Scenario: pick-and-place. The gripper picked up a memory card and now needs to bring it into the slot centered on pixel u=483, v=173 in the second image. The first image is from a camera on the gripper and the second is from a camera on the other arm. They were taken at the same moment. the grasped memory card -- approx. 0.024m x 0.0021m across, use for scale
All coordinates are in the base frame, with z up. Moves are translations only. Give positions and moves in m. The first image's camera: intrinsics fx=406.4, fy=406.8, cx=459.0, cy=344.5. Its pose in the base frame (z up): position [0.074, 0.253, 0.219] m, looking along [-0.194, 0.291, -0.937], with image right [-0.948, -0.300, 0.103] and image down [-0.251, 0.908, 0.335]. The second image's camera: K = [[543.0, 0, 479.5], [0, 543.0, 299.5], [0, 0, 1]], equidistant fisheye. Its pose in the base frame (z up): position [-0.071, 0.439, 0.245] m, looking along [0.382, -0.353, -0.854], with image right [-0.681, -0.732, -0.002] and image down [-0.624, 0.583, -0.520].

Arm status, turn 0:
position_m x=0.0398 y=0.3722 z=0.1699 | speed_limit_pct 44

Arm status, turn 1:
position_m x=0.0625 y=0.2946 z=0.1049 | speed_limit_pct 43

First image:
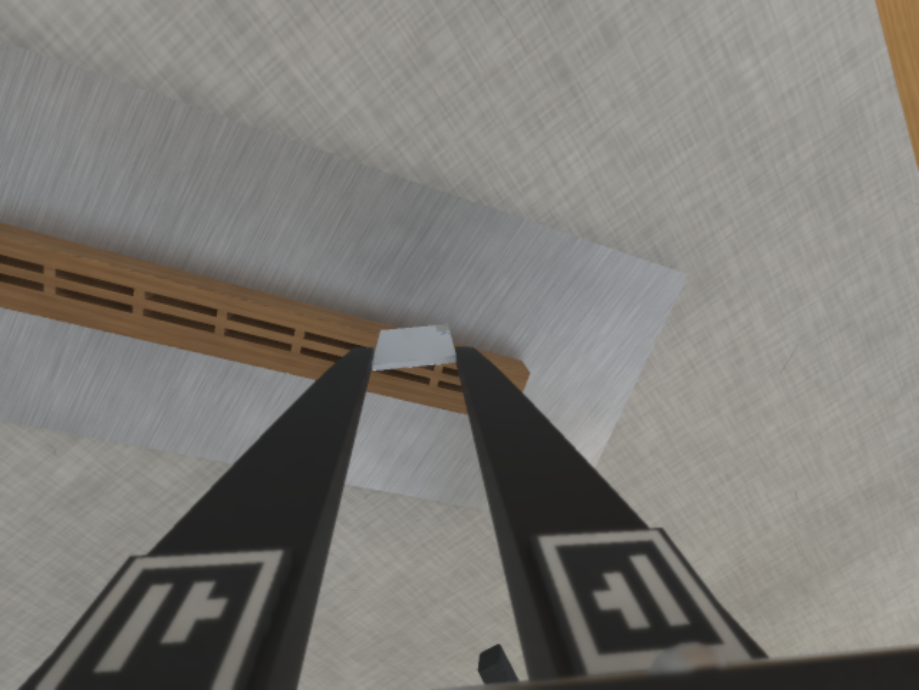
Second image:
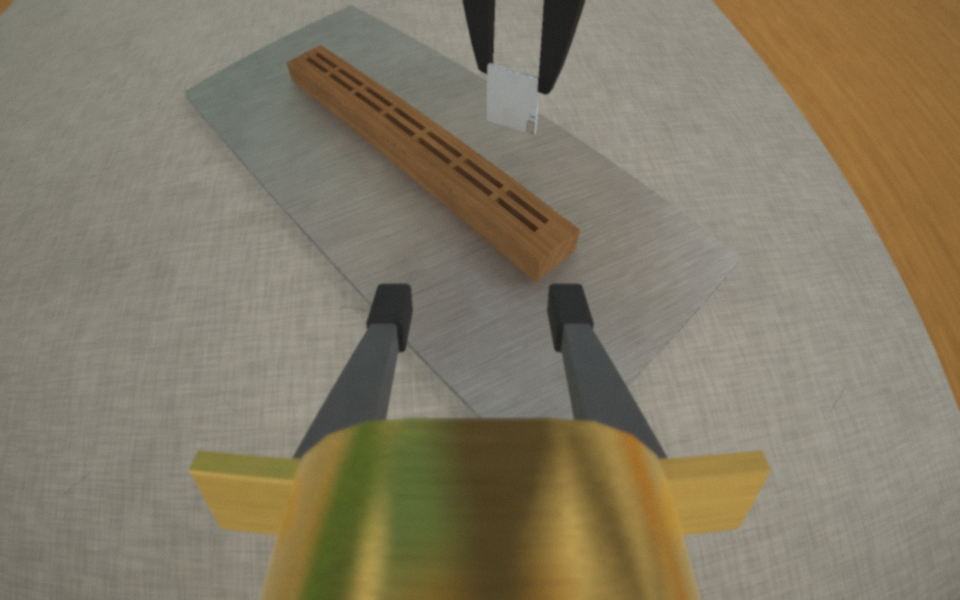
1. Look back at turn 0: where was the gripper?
x=0.0398 y=0.3722 z=0.1699
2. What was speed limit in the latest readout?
43%
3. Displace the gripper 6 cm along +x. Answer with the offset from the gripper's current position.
x=0.0600 y=0.0000 z=0.0000
